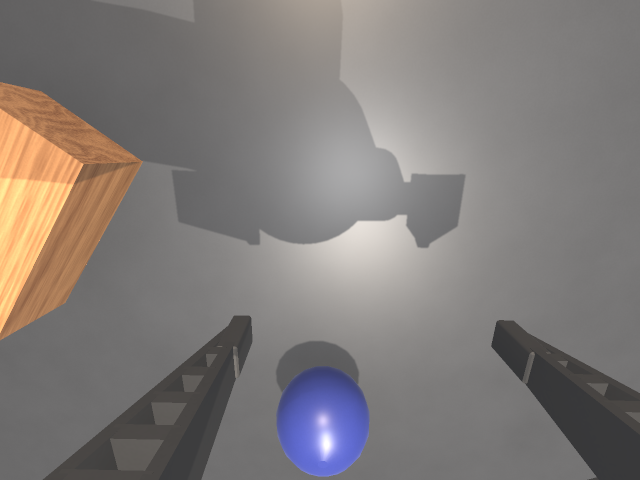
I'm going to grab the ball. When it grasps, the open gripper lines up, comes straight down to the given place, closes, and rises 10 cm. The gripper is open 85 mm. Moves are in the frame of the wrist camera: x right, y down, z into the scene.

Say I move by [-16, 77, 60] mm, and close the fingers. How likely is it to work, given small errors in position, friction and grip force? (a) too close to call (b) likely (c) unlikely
b

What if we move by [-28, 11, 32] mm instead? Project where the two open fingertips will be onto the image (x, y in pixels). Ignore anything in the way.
[209, 331] and [391, 335]

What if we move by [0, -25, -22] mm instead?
[233, 264] and [540, 270]

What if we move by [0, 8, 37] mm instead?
[270, 322] and [446, 325]

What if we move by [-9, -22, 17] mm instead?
[241, 264] and [447, 267]
